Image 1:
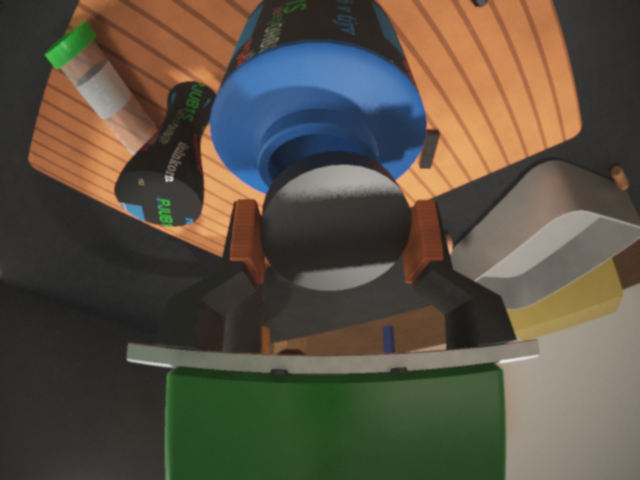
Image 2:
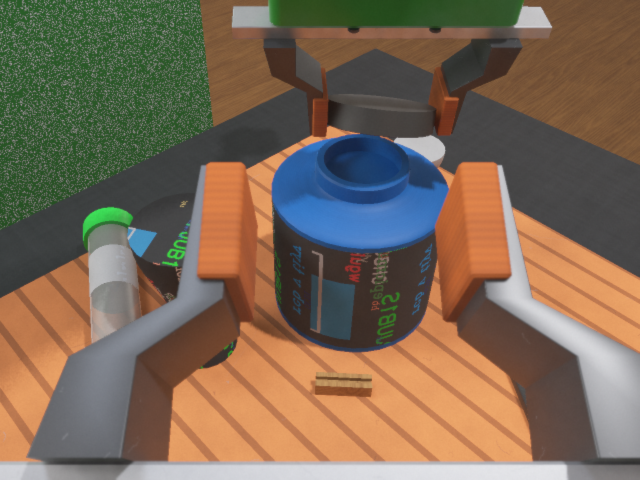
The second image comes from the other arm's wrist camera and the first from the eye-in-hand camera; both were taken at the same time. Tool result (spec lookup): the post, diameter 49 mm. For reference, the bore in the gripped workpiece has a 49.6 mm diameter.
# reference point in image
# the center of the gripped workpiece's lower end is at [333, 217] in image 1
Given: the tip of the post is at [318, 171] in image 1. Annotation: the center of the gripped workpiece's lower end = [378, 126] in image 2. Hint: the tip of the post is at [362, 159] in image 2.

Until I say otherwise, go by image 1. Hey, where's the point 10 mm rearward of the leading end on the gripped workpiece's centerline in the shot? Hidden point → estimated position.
[337, 233]
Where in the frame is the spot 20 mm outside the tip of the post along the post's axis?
[317, 212]
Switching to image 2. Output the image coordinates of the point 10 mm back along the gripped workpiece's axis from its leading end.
[380, 106]
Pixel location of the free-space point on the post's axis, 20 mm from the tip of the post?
[365, 126]
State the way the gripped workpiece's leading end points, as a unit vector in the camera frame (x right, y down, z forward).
[-0.09, 0.94, 0.34]
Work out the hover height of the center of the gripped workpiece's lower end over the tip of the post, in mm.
20.8
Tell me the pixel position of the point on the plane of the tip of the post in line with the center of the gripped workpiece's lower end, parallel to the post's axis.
[374, 161]
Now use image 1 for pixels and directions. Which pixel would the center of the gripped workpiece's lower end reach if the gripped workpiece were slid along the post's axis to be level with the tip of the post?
[332, 174]
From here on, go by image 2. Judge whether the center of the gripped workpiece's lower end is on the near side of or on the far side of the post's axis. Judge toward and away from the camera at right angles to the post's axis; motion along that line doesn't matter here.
near side
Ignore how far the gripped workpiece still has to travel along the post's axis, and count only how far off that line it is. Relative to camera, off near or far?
Near
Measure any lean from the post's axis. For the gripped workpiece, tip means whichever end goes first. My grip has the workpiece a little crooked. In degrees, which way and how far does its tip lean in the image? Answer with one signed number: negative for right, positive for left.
2°
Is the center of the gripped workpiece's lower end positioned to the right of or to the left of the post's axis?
right
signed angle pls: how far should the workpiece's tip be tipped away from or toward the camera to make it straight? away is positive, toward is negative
+24°
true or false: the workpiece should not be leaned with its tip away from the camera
false
